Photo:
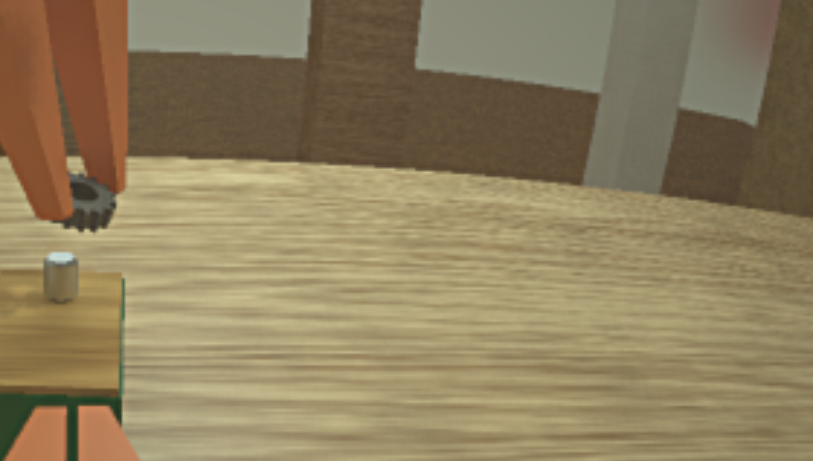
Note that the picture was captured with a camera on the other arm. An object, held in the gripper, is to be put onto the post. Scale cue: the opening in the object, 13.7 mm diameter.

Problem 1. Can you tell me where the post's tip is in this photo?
x=60, y=256

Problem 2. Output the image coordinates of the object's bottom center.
x=74, y=210

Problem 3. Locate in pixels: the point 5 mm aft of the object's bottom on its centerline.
x=77, y=200

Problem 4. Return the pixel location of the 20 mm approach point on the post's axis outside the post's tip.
x=60, y=207

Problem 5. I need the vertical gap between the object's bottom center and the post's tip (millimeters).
16.5

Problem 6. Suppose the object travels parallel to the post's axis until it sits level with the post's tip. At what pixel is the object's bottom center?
x=74, y=250

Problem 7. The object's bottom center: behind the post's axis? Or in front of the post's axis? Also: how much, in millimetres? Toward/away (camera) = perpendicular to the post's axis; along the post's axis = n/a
Hard to tell from this view: probably between 1.0 mm in front and 11.0 mm behind. A closer look or another angle would help.

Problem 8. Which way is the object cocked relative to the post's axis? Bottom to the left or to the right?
left

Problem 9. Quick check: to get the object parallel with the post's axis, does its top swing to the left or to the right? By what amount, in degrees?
14.7 degrees left

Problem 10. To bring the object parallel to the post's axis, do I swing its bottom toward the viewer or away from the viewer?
toward

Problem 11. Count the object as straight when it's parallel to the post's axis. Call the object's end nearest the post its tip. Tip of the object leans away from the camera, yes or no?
Yes

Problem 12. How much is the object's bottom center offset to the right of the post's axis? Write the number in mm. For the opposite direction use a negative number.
5.1

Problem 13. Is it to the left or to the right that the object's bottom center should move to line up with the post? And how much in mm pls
5.1 mm left
